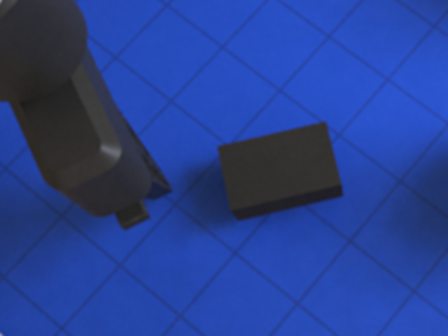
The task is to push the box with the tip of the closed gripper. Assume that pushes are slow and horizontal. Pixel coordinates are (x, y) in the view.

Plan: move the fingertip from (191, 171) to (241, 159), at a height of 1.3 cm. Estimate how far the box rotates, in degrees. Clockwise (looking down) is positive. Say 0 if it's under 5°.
6
